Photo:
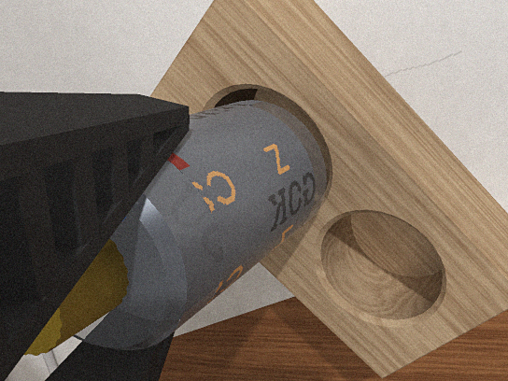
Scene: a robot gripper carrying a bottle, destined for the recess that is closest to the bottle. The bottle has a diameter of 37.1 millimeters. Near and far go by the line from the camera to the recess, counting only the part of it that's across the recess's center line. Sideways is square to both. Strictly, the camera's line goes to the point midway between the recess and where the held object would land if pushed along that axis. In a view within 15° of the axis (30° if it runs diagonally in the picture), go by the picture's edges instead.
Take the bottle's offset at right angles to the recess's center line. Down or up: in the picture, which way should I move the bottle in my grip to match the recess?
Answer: up

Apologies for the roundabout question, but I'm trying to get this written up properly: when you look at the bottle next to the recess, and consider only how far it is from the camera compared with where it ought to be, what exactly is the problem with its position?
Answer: It's too close to the camera

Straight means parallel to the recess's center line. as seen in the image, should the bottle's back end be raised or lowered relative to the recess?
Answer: it should be lowered.

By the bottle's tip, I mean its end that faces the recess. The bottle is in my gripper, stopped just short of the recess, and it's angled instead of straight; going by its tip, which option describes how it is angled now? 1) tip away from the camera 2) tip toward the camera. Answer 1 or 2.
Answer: 1

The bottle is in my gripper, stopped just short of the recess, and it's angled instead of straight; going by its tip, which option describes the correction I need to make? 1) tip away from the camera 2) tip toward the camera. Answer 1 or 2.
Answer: 2

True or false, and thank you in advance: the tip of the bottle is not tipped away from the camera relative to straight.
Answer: False
